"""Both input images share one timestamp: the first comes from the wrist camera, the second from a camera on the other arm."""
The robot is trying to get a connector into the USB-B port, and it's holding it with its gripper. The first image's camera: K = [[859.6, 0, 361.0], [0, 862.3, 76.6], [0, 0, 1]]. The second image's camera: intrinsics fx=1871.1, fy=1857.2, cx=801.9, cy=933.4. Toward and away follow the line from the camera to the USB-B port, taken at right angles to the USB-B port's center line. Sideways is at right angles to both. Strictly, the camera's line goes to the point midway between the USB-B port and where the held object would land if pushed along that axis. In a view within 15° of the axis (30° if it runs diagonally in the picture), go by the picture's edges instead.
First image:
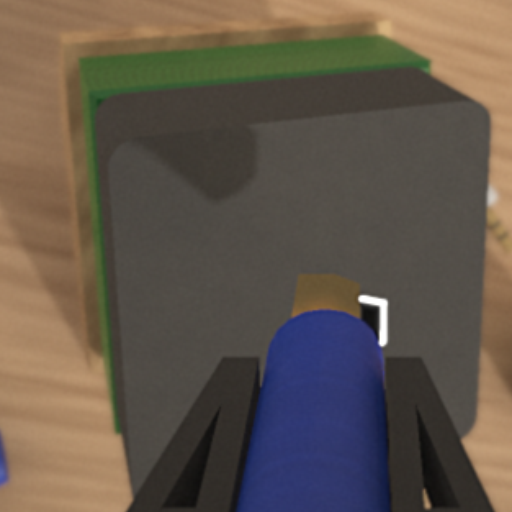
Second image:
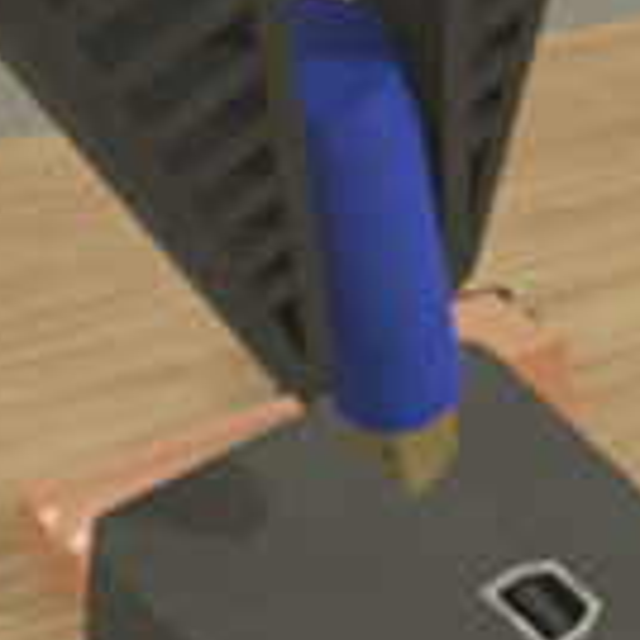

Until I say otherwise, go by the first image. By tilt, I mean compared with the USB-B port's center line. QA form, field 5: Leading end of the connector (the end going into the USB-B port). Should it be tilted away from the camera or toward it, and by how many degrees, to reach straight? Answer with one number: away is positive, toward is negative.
-13°

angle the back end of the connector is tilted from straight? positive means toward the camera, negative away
+13°

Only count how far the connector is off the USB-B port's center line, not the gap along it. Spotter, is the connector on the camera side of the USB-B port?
Yes

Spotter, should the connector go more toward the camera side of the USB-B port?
No

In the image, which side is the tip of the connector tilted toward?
Right

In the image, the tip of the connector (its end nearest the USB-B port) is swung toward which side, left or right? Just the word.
right

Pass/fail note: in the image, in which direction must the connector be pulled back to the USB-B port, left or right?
Right

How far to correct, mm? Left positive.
-1.1 mm
